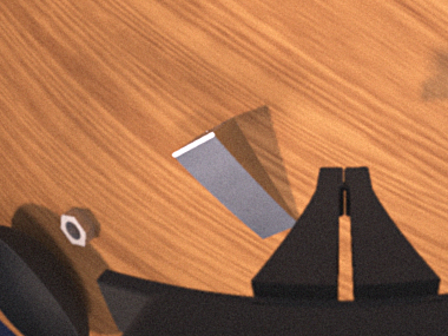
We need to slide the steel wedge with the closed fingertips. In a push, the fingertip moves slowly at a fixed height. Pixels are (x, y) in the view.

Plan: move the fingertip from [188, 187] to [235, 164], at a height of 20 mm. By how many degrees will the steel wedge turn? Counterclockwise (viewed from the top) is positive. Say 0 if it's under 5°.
-30
